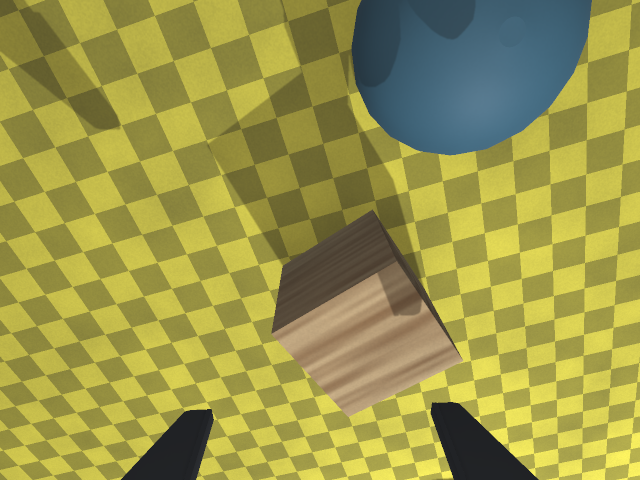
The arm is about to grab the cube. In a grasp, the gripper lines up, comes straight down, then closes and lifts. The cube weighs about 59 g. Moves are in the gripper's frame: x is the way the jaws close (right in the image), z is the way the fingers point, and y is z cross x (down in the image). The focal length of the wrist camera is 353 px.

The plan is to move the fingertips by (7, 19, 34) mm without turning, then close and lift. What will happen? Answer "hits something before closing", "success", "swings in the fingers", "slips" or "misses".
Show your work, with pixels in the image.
Open fingertips: (258, 373) and (416, 368)
Their height above the table: 30 mm
Way in: clear.
The fingers overlap it by 16 mm from their tips.
They meet a corner or a slope.
That's too steep for friction to hold.
Answer: slips

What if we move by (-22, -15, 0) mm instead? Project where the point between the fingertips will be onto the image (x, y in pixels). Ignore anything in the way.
(239, 374)

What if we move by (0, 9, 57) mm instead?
(319, 315)
